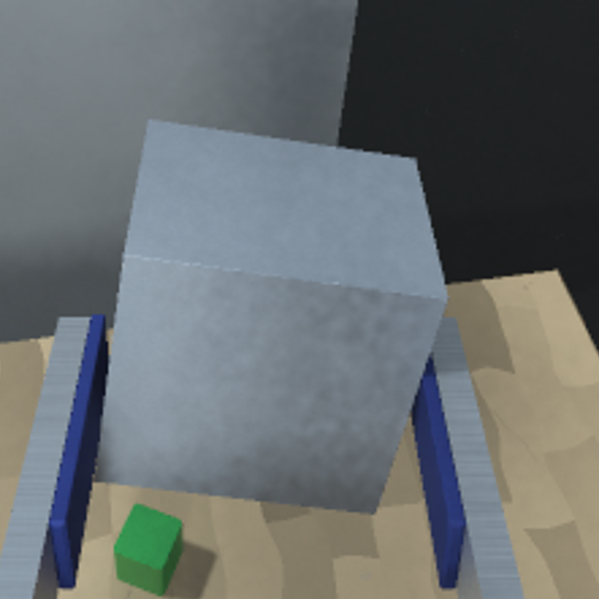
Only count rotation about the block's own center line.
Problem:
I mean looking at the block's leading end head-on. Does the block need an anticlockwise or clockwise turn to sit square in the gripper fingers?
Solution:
clockwise
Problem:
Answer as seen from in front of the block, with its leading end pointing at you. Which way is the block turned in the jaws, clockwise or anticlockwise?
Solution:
anticlockwise
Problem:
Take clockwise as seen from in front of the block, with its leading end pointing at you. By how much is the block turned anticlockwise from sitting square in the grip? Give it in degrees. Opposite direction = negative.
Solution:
10
